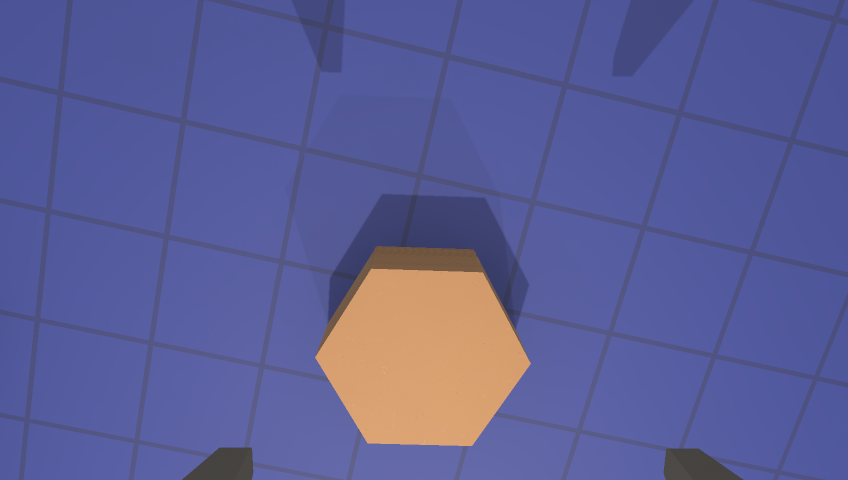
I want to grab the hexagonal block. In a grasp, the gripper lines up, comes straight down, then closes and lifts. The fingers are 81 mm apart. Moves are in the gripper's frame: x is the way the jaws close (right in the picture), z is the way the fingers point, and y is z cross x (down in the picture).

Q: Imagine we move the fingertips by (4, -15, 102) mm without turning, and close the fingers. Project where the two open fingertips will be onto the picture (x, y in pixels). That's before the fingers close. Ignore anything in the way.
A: (335, 256) and (565, 258)

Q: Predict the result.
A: A finger catches its edge, and pushes it aside.
